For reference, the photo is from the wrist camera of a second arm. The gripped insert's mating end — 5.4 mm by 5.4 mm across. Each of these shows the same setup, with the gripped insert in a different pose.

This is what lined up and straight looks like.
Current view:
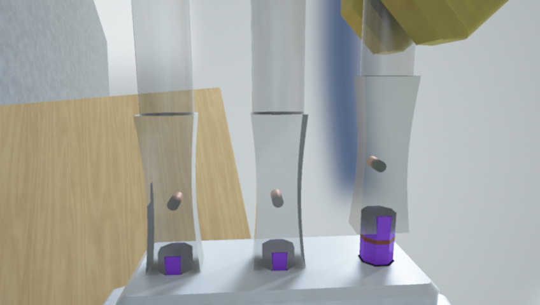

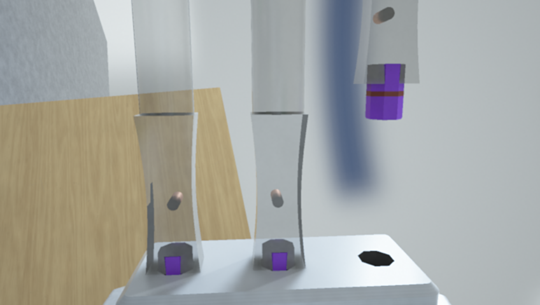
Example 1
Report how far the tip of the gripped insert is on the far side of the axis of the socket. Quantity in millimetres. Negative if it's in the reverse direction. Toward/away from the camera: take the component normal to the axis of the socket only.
0.2
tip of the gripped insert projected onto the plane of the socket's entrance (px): (375, 257)
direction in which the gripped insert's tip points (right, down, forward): [0.01, 0.98, 0.19]

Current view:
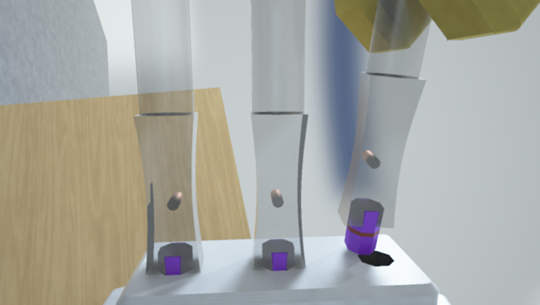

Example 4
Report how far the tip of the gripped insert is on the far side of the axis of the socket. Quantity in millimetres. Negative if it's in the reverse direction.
2.7
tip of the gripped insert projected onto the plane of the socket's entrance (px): (359, 249)
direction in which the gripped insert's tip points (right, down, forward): [-0.09, 0.95, 0.31]
